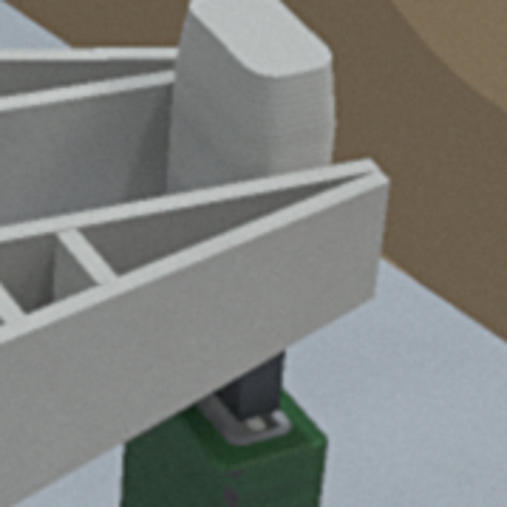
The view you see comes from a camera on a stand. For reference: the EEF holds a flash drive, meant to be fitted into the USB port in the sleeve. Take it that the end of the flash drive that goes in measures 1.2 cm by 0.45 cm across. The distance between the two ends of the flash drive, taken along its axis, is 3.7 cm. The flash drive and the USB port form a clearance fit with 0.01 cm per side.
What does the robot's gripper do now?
It's lined up and straight, so guide it straight in.
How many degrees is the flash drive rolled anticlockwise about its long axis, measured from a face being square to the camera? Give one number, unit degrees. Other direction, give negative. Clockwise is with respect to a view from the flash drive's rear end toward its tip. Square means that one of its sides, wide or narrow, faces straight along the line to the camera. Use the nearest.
32.2
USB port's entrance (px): (227, 395)
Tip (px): (228, 382)
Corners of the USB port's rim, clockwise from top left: (174, 365), (218, 353), (282, 426), (237, 439)
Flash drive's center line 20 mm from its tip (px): (244, 202)
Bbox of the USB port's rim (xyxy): [174, 353, 282, 439]
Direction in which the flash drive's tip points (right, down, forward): [-0.11, 0.74, 0.67]
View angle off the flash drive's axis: 52.8°
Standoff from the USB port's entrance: 1.5 mm
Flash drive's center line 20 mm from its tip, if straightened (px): (244, 202)
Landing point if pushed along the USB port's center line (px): (226, 395)
